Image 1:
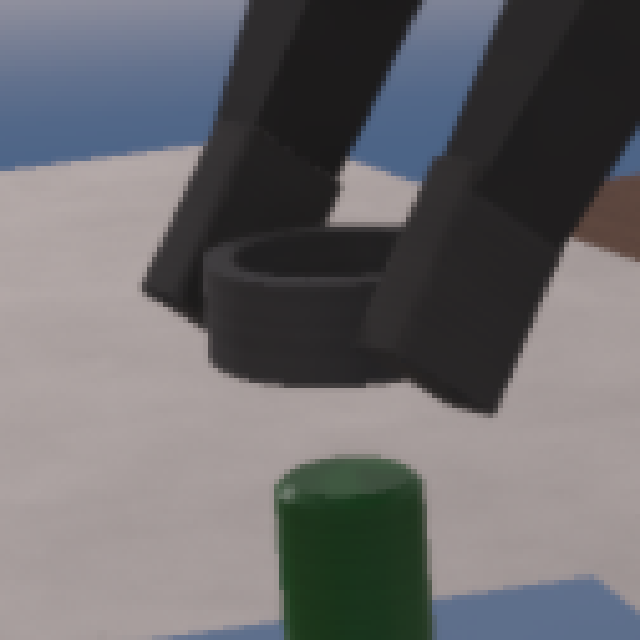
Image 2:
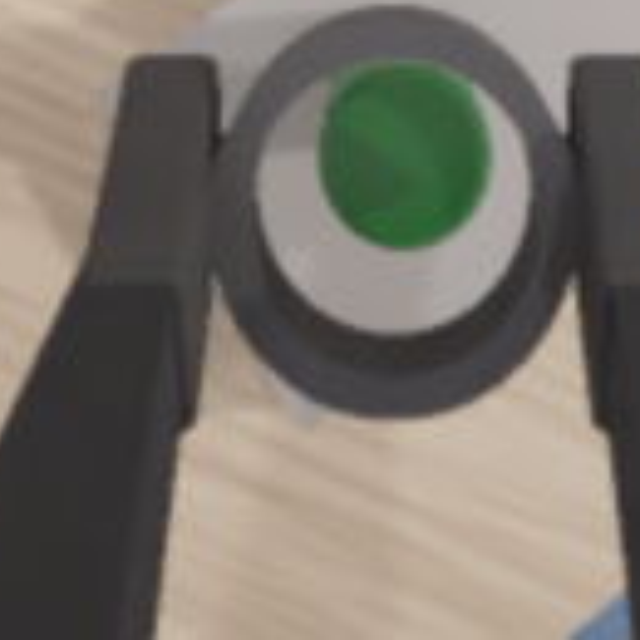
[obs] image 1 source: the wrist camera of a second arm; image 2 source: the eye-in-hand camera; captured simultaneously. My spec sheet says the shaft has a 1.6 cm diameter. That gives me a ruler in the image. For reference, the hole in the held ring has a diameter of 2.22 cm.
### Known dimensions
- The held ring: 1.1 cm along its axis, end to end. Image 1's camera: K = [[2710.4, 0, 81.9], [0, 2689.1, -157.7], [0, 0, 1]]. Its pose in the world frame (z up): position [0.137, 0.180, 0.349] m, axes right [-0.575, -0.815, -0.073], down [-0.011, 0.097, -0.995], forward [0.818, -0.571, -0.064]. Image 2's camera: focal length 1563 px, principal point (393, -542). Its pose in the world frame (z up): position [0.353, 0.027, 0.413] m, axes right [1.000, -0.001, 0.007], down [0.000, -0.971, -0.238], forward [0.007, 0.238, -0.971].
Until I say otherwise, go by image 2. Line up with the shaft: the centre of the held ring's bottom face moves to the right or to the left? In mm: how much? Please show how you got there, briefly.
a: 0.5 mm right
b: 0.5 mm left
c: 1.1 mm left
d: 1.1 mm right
Leading end at (393, 184), shaft at (404, 158)
Gap along the axis ≈ 13.7 mm
Pushed straight on, it lands at (392, 151)
Its miss has a component of 12.2 px to the left
Scale that way ≈ 11.03 px/mm
Offset = 12.2 / 11.03 = 1.1 mm
Final answer: d

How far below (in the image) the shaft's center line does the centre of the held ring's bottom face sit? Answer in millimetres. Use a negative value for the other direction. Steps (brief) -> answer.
Leading end at (393, 184), shaft at (404, 158)
Gap along the axis ≈ 13.7 mm
Pushed straight on, it lands at (392, 151)
Its miss has a component of 6.5 px toward the top of the picture
Scale that way ≈ 11.88 px/mm
Offset = 6.5 / 11.88 = 0.5 mm
Final answer: -0.5
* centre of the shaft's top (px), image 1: (348, 475)
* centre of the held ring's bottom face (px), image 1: (342, 352)
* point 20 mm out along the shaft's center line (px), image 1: (335, 291)
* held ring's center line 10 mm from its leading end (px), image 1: (336, 259)
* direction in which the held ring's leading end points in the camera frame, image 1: [0.07, 1.00, 0.07]
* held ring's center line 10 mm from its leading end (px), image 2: (393, 212)
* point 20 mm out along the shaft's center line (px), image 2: (408, 208)
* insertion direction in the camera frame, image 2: [-0.01, 0.24, 0.97]
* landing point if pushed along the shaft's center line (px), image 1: (350, 478)
